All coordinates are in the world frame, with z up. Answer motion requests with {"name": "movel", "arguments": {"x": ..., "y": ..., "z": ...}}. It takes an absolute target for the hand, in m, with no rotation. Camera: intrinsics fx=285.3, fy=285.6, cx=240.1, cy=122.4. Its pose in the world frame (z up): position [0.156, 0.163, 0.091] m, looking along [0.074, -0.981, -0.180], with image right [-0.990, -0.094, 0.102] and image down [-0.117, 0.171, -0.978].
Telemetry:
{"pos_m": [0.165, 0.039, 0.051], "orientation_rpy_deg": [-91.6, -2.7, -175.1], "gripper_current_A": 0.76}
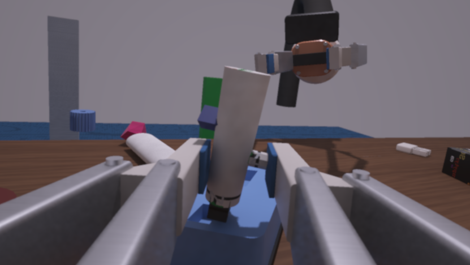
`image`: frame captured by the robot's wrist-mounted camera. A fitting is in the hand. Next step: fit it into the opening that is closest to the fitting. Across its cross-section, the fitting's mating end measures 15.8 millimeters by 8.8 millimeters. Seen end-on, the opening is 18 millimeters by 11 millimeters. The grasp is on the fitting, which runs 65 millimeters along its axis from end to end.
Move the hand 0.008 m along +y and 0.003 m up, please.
{"name": "movel", "arguments": {"x": 0.165, "y": 0.047, "z": 0.054}}

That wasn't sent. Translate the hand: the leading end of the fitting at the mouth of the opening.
{"name": "movel", "arguments": {"x": 0.172, "y": 0.035, "z": 0.048}}
